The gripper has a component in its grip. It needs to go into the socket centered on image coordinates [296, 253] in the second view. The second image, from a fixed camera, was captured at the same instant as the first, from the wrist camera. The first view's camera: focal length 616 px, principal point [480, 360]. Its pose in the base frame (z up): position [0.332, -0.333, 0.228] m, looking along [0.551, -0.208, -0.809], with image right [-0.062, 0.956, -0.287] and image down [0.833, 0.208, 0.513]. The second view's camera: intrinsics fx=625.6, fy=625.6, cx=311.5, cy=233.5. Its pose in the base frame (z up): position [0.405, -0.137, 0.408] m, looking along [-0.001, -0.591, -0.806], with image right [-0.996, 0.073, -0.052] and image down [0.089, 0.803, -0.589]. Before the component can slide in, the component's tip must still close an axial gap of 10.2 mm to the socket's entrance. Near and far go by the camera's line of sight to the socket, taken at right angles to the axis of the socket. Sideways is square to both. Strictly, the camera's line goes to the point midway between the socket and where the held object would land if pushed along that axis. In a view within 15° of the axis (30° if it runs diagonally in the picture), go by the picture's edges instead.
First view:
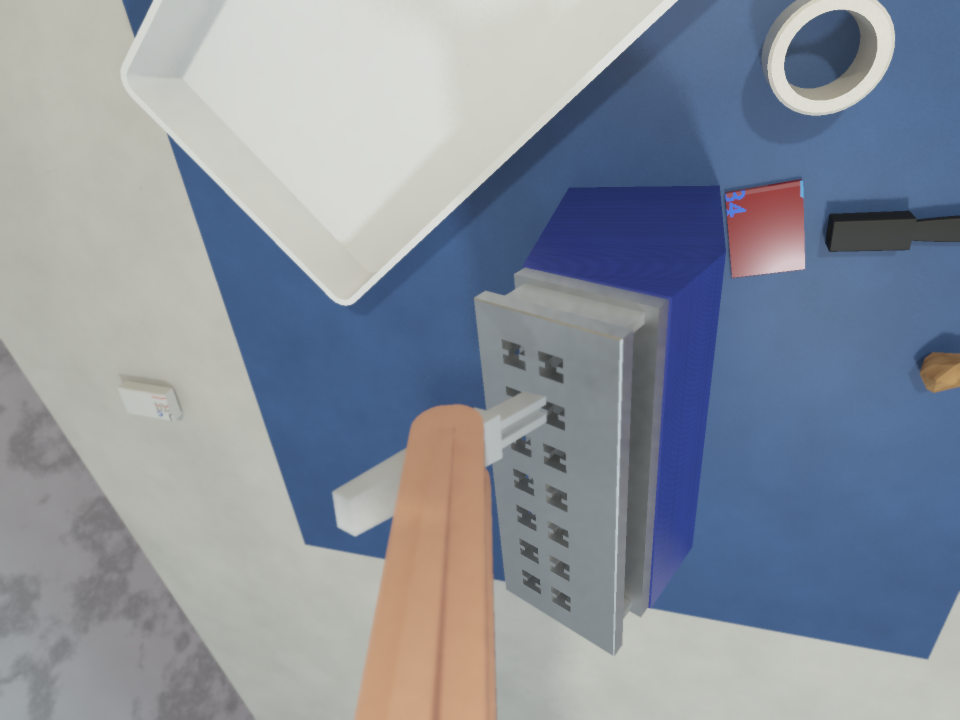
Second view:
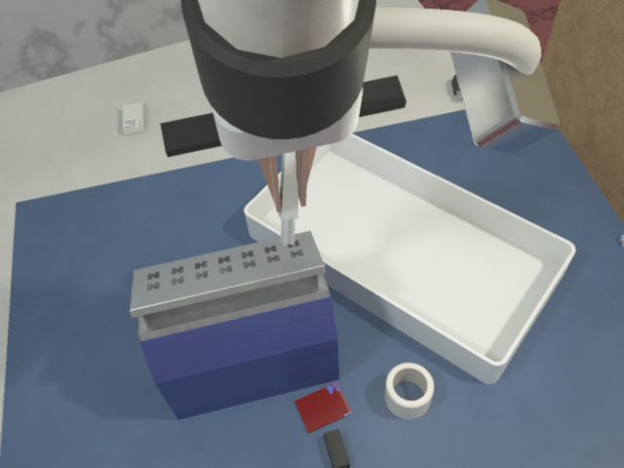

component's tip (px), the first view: [535, 406]
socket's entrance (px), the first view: [550, 367]
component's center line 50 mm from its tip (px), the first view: [368, 500]
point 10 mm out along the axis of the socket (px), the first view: [526, 386]
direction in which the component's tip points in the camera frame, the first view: [0.65, -0.28, 0.71]
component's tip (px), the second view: [287, 242]
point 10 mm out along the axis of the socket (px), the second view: [294, 239]
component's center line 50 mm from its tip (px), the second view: [289, 162]
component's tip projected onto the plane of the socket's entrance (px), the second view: [290, 257]
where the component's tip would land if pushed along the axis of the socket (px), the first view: [560, 385]

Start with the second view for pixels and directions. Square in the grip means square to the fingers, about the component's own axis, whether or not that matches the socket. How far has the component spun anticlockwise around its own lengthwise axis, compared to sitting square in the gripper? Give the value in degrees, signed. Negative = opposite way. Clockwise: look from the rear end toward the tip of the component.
6.7

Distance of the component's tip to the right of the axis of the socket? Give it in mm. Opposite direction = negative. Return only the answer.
-4.1

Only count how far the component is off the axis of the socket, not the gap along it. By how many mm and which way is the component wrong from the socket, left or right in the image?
4.1 mm left

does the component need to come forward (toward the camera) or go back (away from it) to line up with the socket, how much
back, 3.0 mm

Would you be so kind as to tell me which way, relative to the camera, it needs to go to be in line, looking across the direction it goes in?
Away from the camera

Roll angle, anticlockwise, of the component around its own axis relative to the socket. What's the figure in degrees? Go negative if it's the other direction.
6.7

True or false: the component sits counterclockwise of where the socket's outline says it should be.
True.

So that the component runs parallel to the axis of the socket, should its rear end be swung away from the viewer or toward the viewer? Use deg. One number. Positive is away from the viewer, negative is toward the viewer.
-0.8

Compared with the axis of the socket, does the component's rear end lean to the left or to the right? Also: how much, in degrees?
right, 10.8°

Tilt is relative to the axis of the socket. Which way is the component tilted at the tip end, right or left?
Left
